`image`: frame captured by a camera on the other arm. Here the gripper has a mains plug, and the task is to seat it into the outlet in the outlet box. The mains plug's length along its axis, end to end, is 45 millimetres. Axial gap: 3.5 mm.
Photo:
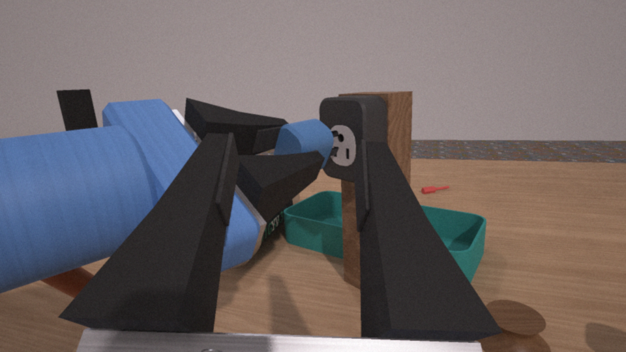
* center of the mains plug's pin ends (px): (333, 139)
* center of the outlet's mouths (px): (341, 145)
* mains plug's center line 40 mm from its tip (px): (292, 151)
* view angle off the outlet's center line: 46°
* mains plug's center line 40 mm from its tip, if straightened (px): (290, 148)
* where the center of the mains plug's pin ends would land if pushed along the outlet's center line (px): (337, 139)

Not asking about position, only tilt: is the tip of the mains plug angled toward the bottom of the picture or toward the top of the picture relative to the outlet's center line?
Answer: up

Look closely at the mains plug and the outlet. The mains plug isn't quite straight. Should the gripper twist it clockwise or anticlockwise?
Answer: anticlockwise

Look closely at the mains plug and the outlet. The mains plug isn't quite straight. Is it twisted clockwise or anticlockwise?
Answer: clockwise

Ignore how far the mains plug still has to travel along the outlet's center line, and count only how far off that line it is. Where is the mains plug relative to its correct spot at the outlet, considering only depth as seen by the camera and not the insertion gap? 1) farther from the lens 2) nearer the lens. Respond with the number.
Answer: 1

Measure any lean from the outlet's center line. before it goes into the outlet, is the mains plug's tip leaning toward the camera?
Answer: no
